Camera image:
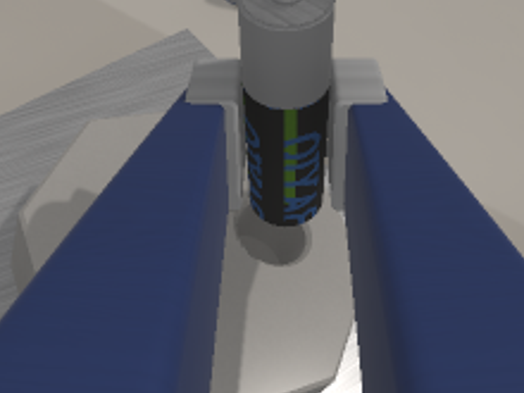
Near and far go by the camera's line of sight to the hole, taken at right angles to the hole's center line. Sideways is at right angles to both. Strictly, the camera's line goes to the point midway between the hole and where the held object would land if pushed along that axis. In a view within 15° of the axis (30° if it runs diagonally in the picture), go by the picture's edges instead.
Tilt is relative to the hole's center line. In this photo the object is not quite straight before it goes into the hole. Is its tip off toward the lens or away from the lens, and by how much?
Away from the lens, 11°
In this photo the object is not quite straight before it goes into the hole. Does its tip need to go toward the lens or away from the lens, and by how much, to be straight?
Toward the lens, 11°
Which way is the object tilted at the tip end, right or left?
Right
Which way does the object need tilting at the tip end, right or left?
Left
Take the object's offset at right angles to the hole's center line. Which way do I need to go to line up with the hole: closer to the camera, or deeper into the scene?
Closer to the camera.
